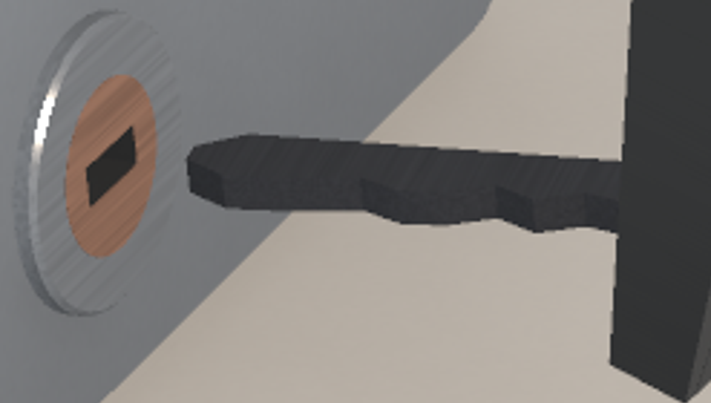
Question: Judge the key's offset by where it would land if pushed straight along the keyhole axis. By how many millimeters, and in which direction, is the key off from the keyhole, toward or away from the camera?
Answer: 0.8 mm toward the camera
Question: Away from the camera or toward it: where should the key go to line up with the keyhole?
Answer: Away from it
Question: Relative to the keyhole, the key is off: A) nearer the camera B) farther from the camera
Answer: A
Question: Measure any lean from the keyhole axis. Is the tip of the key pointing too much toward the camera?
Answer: Yes
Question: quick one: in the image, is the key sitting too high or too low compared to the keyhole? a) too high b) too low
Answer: a
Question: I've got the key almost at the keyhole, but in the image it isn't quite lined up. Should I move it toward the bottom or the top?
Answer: bottom
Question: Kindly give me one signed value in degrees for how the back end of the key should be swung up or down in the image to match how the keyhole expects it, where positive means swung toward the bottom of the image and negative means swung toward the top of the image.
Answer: +5°
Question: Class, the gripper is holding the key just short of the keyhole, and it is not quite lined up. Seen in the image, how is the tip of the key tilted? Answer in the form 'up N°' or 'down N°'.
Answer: down 5°
